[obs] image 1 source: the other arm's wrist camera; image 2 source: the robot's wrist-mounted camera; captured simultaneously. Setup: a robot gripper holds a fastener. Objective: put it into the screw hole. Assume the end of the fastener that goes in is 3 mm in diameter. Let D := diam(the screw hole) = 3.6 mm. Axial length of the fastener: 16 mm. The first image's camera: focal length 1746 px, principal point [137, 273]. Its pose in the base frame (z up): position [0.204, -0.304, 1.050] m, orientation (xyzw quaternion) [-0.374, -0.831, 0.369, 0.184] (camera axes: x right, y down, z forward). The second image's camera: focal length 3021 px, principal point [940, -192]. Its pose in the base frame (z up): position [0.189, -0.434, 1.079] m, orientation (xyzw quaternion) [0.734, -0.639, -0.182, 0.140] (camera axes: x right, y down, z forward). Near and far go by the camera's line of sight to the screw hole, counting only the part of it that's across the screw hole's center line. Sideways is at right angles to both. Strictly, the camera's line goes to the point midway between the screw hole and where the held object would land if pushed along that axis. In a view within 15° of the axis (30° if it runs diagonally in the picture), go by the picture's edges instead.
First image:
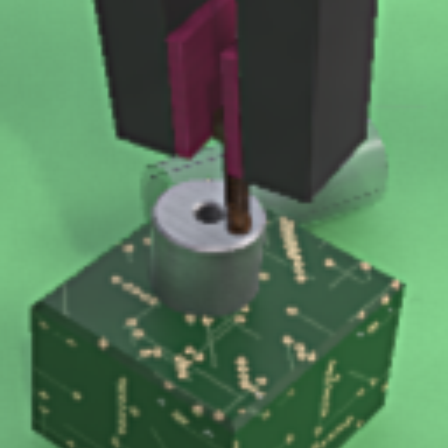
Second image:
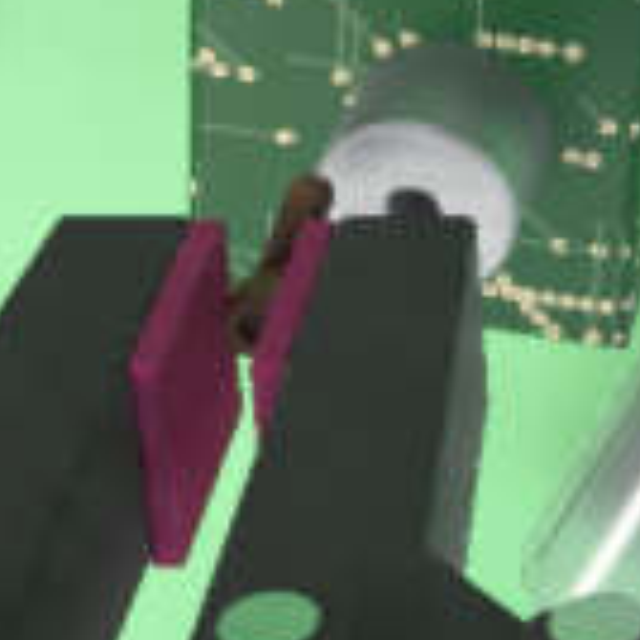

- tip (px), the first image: [238, 228]
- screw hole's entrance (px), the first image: [209, 212]
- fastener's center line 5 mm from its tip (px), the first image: [237, 194]
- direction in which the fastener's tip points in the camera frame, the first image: [0.08, 0.75, 0.66]
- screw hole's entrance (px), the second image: [412, 214]
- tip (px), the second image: [312, 192]
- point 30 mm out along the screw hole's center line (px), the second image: [280, 516]
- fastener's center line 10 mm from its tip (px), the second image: [281, 274]
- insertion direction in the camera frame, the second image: [0.09, -0.44, 0.89]
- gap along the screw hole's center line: 0.22 cm
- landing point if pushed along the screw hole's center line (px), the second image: [322, 173]
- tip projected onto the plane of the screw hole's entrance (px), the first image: [237, 243]

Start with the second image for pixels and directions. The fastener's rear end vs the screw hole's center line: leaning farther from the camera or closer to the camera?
closer

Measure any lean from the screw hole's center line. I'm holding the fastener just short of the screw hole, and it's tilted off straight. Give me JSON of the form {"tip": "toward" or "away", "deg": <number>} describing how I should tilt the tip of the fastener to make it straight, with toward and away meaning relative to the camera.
{"tip": "toward", "deg": 5}
